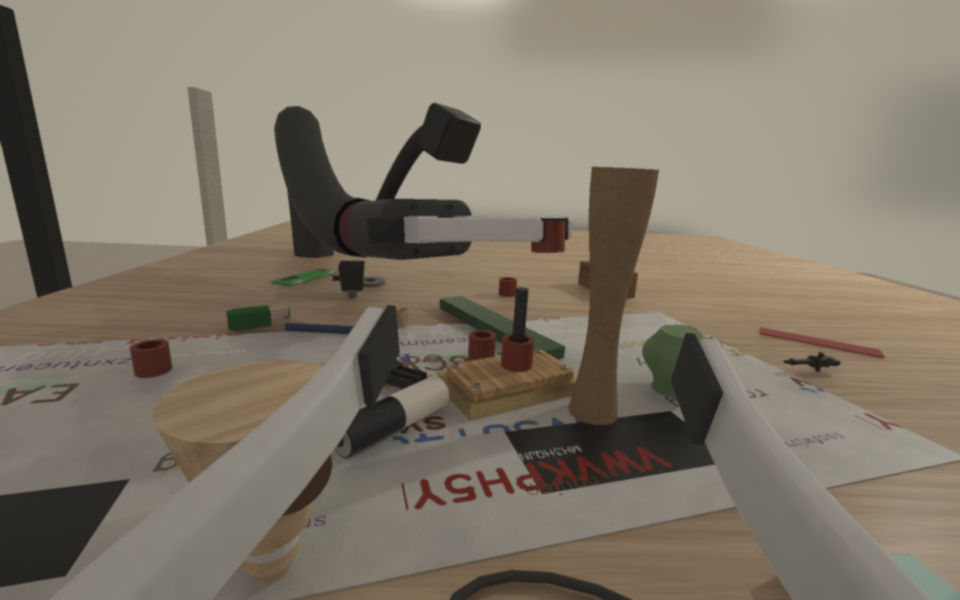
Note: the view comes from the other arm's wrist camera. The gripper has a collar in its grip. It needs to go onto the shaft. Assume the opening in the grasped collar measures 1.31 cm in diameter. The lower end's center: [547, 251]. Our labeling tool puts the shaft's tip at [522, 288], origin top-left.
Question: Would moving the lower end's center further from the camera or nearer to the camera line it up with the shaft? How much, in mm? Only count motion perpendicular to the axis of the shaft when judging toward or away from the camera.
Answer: Can't tell exactly from this view: somewhere between 15 mm nearer and 5 mm nearer. A closer look or another angle would help.

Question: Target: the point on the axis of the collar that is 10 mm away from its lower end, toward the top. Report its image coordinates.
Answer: [548, 234]

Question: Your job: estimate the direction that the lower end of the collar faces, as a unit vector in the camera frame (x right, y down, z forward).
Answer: [0.02, 0.98, 0.18]

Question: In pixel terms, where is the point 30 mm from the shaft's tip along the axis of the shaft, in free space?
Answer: [526, 238]

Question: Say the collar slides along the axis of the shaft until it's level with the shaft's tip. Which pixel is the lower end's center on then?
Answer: [544, 287]
